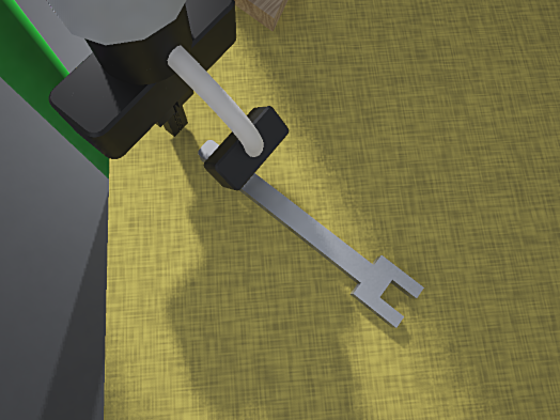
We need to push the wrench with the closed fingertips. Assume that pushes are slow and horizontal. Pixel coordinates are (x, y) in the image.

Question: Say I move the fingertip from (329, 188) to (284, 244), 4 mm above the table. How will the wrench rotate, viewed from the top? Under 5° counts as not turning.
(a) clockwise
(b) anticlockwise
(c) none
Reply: b
